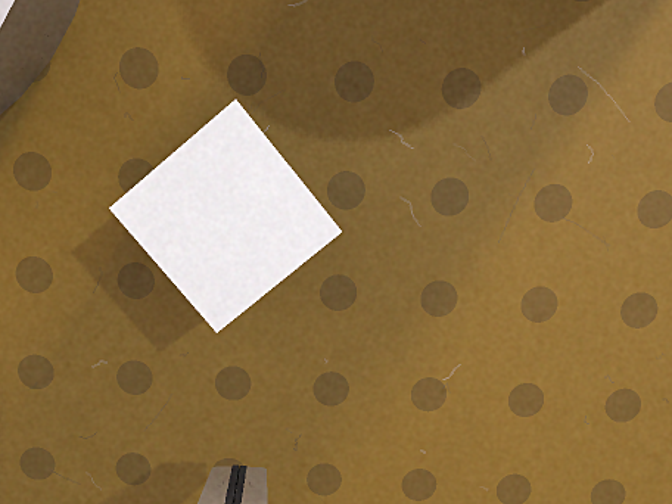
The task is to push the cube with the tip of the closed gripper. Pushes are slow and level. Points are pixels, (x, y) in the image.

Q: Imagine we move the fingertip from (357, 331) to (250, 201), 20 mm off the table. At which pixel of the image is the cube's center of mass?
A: (233, 214)

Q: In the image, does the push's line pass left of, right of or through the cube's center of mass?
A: Right of it

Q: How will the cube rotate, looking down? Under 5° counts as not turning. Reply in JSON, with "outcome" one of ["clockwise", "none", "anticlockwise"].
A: {"outcome": "anticlockwise"}
